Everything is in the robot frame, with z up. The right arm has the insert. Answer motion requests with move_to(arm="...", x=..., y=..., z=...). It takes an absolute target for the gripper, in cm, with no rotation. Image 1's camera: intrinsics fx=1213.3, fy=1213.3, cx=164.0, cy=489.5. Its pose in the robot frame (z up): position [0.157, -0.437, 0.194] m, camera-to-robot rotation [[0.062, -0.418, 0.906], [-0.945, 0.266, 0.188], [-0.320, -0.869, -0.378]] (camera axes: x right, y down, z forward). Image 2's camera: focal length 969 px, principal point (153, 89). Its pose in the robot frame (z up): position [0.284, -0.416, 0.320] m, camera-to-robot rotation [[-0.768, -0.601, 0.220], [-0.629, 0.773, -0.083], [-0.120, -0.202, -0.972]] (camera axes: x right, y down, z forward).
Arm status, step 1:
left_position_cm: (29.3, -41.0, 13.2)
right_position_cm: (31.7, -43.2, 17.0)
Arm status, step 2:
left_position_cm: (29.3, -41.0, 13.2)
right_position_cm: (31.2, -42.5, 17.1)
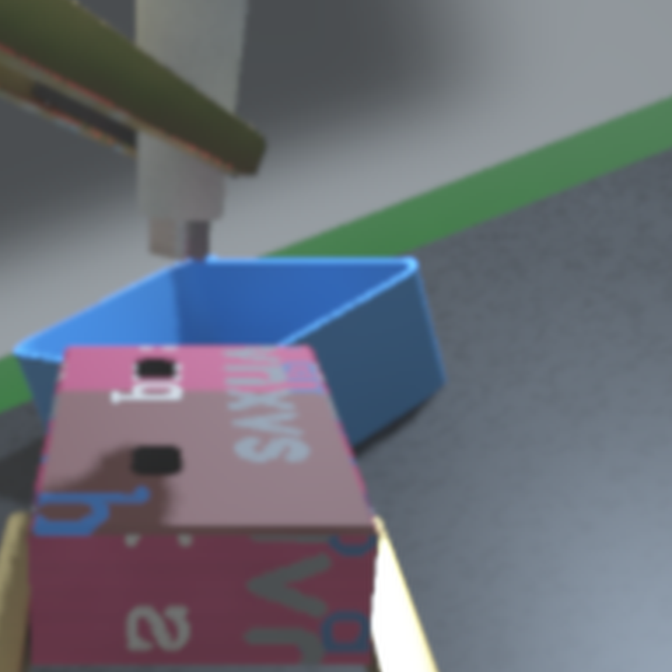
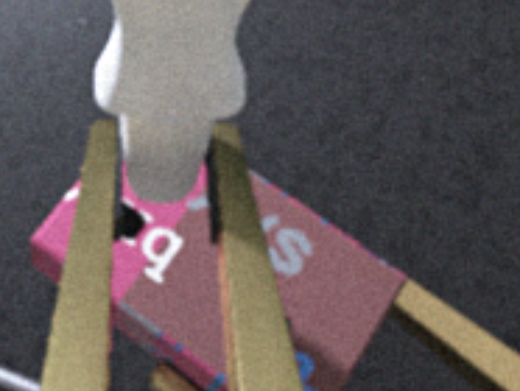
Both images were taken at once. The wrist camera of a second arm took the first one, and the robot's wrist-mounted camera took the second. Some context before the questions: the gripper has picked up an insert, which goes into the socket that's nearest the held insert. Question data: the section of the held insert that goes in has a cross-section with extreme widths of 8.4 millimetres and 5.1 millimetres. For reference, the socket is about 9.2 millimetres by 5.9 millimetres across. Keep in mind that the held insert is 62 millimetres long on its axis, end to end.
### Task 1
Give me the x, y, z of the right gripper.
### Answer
(31.2, -42.5, 17.1)
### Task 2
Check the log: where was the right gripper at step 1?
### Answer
(31.7, -43.2, 17.0)
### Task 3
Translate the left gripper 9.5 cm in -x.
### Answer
move_to(arm="left", x=19.8, y=-41.0, z=13.2)
